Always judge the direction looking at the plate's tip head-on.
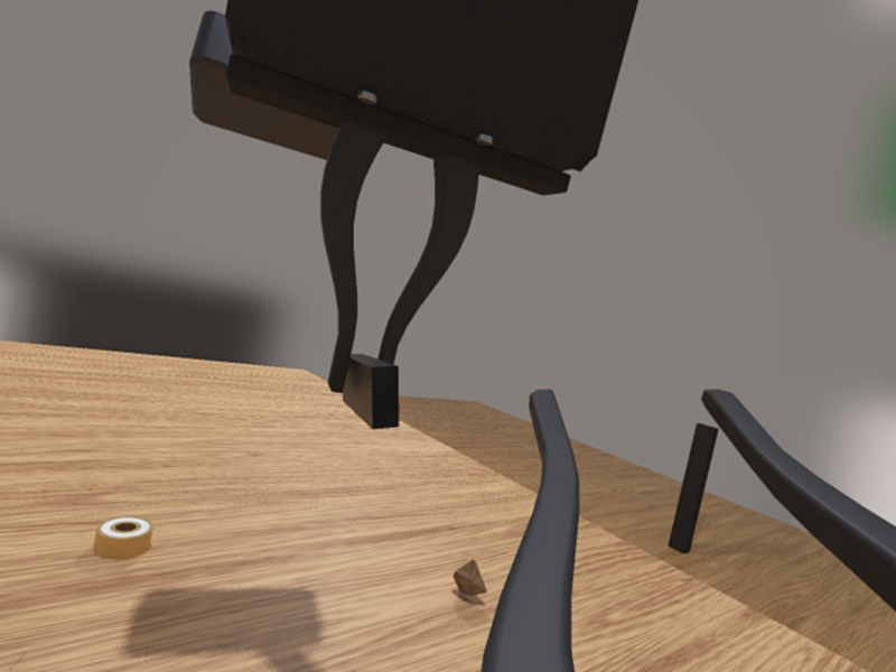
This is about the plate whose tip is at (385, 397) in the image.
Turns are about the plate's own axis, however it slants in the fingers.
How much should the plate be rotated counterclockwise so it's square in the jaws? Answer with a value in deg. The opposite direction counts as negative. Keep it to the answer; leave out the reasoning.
-11
